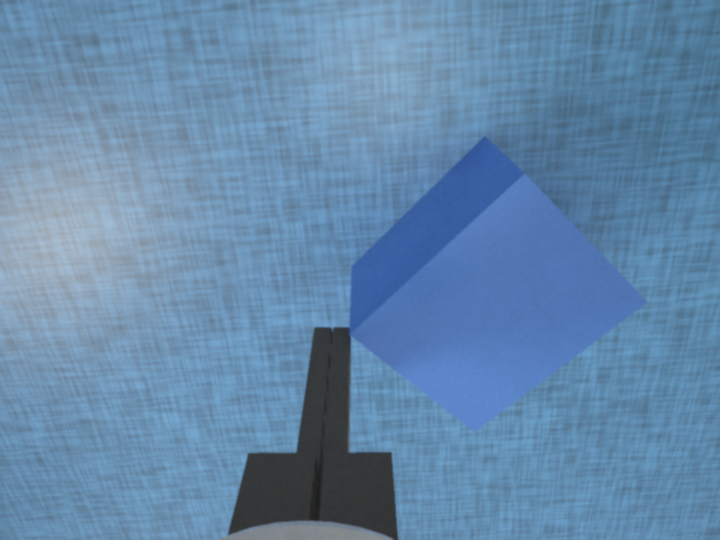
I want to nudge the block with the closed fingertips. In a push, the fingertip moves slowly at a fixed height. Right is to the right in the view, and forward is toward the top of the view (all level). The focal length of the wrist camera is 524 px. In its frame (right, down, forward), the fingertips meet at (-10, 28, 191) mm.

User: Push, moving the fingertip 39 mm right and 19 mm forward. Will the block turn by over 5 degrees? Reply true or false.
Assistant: true
